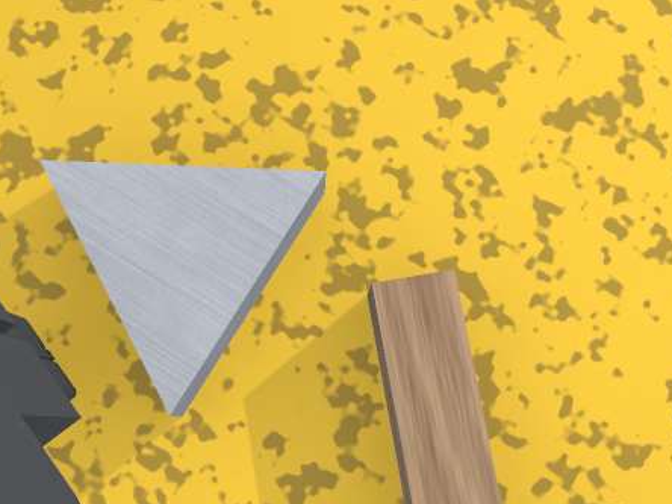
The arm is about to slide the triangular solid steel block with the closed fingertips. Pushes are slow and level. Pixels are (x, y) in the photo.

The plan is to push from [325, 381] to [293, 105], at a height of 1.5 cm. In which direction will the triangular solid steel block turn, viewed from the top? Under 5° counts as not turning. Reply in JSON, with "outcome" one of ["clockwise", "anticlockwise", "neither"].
{"outcome": "anticlockwise"}

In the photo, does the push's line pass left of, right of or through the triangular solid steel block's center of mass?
Right of it

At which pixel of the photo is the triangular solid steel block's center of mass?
[184, 254]
